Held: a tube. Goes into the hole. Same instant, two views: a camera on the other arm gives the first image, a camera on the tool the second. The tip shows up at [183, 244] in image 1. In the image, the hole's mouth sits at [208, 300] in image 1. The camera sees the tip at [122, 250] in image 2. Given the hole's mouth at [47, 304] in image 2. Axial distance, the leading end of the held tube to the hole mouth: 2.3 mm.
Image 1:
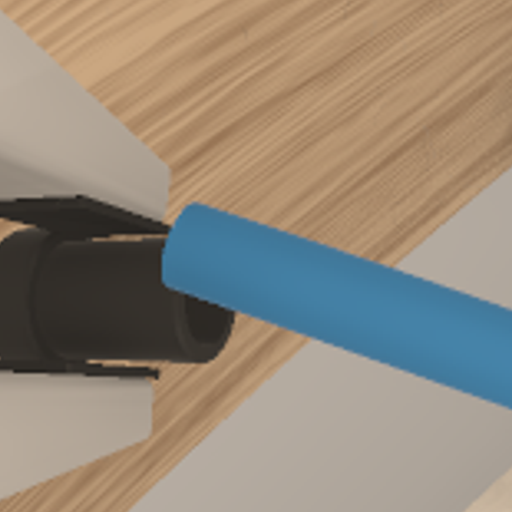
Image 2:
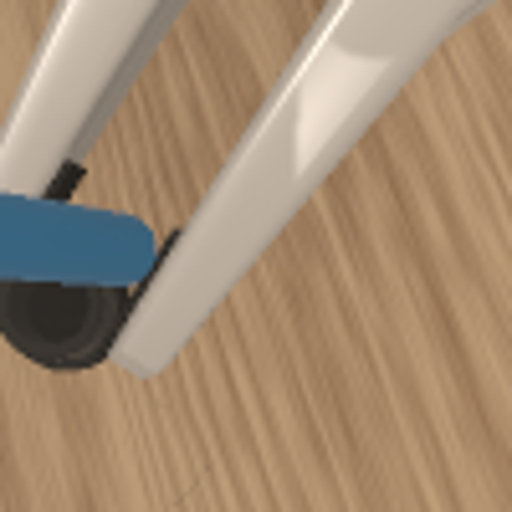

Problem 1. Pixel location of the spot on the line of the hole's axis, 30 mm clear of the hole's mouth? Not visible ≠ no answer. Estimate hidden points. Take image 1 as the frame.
[508, 308]
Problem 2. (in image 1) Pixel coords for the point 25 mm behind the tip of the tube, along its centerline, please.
[445, 336]
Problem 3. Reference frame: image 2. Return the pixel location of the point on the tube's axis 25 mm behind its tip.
[12, 236]
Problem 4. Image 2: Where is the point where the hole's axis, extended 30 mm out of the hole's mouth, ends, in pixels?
[5, 295]
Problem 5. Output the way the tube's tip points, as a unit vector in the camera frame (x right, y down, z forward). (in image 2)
[0.29, -0.04, 0.96]
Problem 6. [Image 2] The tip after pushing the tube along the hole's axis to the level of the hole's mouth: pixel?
[124, 251]
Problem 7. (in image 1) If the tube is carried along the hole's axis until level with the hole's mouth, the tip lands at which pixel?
[161, 245]
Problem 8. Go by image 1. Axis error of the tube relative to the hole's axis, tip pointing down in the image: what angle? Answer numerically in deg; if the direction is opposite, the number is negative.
-18
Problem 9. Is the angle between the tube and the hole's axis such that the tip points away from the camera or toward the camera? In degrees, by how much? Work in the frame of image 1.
toward, 9°
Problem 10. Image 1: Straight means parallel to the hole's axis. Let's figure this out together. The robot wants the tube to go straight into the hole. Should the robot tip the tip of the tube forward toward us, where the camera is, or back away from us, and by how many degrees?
Back away from us, 9 degrees.
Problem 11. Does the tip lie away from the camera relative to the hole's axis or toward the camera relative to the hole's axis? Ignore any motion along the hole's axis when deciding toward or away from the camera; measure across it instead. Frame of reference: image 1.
toward
